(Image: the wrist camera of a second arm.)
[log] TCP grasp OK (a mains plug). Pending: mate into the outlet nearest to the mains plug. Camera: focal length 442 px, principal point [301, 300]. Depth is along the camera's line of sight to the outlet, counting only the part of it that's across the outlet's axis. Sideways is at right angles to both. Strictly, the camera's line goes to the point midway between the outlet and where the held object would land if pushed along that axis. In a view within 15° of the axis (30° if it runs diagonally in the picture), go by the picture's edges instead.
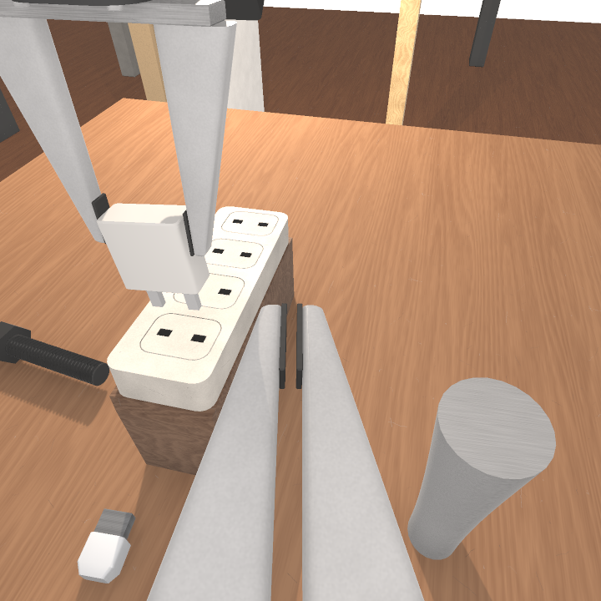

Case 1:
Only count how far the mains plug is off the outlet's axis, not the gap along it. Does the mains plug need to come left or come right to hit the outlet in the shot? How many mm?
Left, 1.4 mm
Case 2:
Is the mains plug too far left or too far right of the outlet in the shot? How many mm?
Right, 1.4 mm
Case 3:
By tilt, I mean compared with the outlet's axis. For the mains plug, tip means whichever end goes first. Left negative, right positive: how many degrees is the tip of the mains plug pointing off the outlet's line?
5°
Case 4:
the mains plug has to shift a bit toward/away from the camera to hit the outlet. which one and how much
away, 4.3 mm
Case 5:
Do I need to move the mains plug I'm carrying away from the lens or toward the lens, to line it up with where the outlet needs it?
I need to move it away from the lens.
